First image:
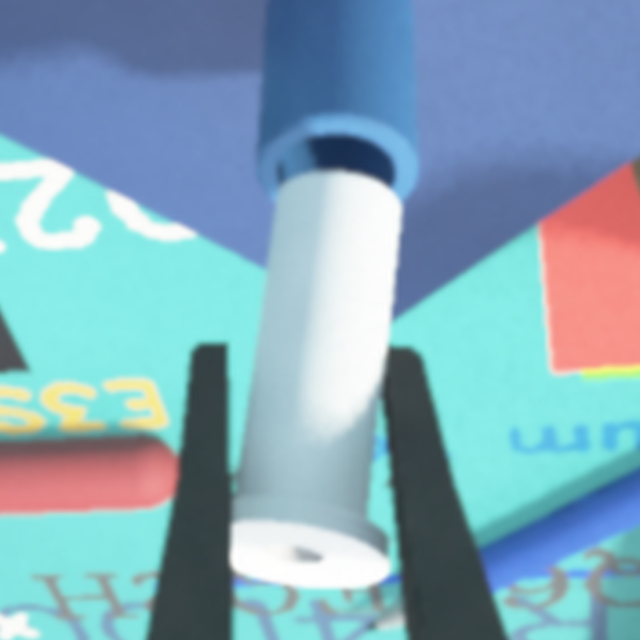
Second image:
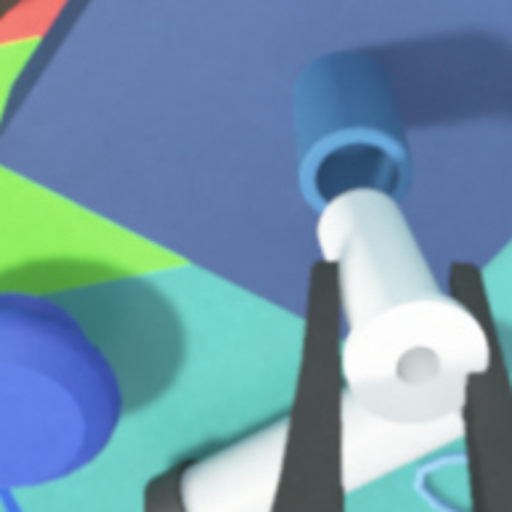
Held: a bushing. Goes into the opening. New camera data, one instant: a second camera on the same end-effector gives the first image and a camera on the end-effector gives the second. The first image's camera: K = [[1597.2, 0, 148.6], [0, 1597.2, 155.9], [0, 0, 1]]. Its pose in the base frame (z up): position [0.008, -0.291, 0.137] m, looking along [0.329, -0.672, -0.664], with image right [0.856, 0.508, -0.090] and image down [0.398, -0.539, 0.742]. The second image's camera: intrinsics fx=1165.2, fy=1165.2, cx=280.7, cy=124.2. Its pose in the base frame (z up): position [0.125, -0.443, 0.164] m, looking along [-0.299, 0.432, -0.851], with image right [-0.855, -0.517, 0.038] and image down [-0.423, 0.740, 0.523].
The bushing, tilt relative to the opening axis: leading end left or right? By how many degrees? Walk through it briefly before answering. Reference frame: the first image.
Leading end at (338, 204)
30 mm back along its center line: (295, 545)
If it were straight, that would be at (333, 518)
The difference has a component of 38.0 px left
At about 13.57 px/mm, that's 38.0 / 13.57 = 2.8 mm
Its back end leans asin(2.8 / 30) = 5° that way, so its leading end points right
Answer: Right, 5°

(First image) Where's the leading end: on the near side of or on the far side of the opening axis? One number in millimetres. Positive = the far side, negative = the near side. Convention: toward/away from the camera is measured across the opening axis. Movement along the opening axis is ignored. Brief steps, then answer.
The first image: leading end at (338, 204), opening at (336, 173)
The second image: leading end at (361, 228), opening at (356, 178)
Let g be the gap along the axis, d the offset away from the first image's camera, and s the offset to the right in the first image
s ≈ 0.2 mm
In the first image it looks 2.6 mm out along the axis: 0.75 g + 0.66 d = 2.6
In the second image it looks 6.2 mm out along the axis: 0.57 g - 0.82 d - 0.08 s = 6.2
Solving: g = 6.3 mm, d = -3.2 mm
Answer: -3.2

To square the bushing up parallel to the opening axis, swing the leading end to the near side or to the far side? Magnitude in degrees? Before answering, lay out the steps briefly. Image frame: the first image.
If it were straight, the bushing would be seen about 50° from end-on
It's seen about 60° from end-on
Its back end leans 60 - 50 = 10° to the far side, so its leading end points to the near side
Answer: Far side, 10°

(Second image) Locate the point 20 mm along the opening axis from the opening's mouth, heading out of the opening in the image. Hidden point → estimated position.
(373, 278)

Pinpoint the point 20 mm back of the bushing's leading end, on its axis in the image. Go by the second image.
(395, 310)

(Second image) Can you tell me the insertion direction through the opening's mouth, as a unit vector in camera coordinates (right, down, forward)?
[-0.04, -0.52, 0.85]

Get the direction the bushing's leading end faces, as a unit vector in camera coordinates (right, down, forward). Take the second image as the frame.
[-0.12, -0.36, 0.93]

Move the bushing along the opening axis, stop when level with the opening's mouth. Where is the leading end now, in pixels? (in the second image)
(356, 198)

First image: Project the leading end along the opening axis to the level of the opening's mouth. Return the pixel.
(338, 149)

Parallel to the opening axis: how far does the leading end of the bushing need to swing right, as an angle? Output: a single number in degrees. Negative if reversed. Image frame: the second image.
+6

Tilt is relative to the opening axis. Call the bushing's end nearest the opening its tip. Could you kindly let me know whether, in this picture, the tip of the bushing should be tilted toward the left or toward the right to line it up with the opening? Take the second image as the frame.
The tip should be tilted toward the right.
